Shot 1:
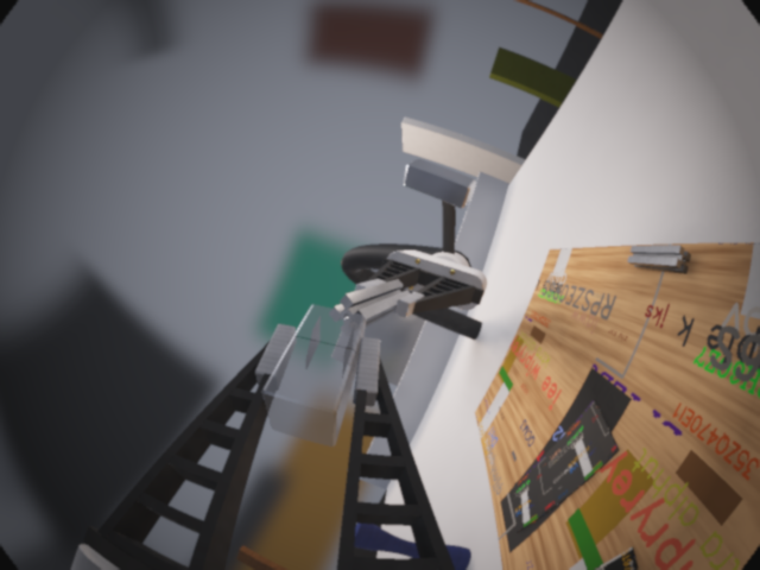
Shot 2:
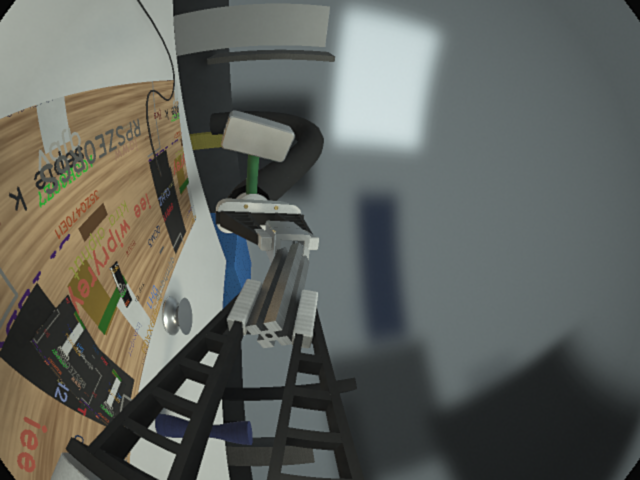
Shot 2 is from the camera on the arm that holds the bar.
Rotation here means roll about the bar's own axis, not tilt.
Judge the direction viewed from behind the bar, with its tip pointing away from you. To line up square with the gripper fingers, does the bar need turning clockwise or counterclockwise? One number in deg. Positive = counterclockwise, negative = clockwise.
-31

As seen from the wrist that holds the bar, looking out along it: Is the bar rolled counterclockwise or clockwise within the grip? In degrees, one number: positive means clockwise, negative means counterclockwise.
-31
